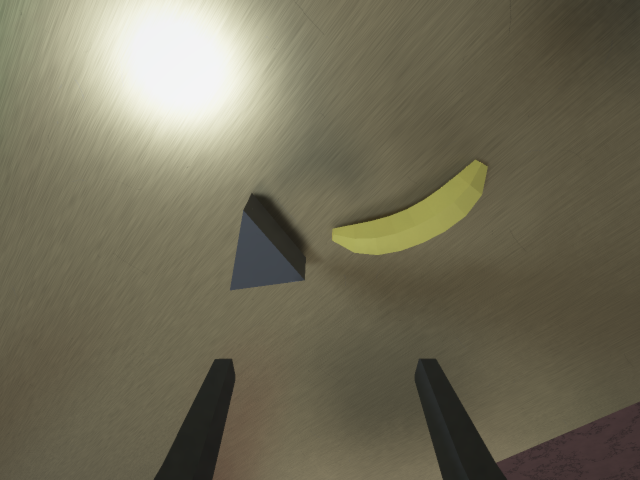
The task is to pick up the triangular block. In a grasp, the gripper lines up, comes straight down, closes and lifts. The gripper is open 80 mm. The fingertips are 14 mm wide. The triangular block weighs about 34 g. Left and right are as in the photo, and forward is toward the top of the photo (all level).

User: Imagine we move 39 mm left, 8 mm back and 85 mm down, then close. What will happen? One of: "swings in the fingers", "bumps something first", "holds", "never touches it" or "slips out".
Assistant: holds

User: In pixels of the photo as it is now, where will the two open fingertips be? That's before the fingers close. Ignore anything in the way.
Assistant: [207, 267] and [323, 268]
